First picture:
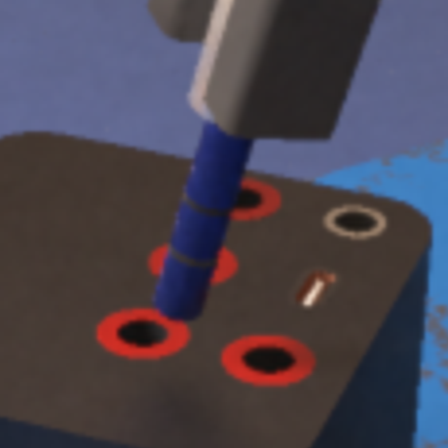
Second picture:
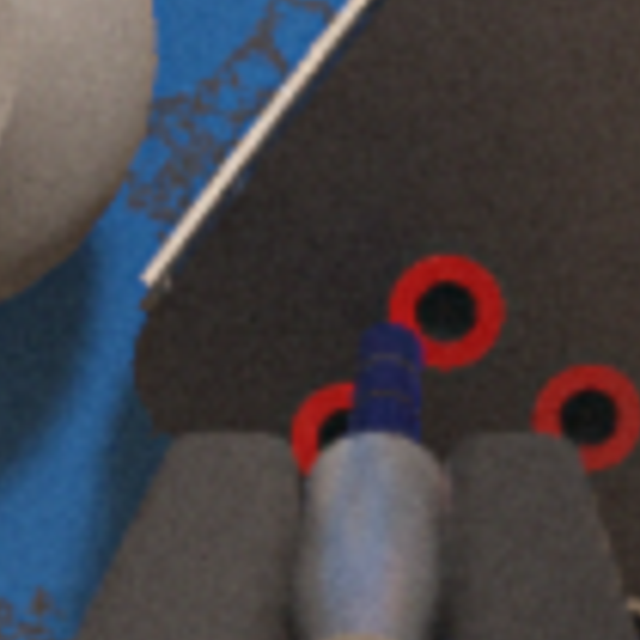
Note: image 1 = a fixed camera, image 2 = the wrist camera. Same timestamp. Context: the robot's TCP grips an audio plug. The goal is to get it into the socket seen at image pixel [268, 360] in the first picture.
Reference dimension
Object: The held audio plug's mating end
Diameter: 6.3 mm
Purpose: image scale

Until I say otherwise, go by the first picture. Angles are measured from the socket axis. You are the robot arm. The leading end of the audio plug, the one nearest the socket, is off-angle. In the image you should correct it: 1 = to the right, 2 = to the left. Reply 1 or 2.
1
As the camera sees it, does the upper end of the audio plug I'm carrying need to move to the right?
No
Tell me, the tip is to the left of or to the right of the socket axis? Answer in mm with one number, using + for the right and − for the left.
-11.8
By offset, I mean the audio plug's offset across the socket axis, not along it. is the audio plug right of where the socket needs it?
no
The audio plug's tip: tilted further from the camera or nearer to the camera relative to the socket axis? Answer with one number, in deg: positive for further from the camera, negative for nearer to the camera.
1
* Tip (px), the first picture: (175, 312)
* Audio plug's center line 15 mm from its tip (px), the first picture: (205, 212)
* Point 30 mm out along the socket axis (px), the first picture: (279, 150)
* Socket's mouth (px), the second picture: (347, 438)
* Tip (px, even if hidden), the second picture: (390, 347)
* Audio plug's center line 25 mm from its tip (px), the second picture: (379, 468)
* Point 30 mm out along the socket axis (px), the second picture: (356, 535)
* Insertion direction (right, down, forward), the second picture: [-0.09, -0.17, 0.98]
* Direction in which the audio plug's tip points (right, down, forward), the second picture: [0.00, -0.36, 0.93]
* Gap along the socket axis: 6.4 mm
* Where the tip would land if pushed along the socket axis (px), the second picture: (387, 334)
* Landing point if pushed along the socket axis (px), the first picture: (174, 355)
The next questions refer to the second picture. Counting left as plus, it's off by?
-4.2 mm
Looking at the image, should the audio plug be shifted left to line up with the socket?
Yes
